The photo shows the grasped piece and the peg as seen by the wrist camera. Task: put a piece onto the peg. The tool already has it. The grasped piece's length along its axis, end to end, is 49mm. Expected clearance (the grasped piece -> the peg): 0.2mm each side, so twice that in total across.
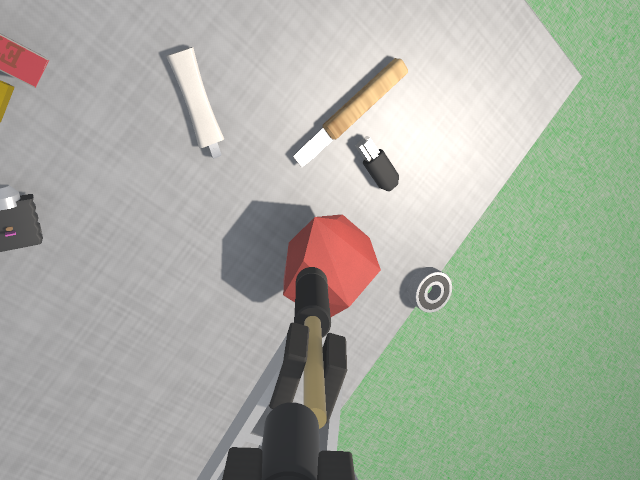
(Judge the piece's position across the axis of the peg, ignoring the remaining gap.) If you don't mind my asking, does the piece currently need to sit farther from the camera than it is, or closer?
farther
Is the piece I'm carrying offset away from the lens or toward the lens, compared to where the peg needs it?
It's offset toward the lens.
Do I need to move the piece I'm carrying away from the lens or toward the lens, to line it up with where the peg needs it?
I need to move it away from the lens.
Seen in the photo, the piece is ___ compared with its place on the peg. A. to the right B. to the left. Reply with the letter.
B
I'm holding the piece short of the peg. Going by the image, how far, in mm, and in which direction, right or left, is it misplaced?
4.9 mm, left
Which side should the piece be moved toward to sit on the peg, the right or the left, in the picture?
right
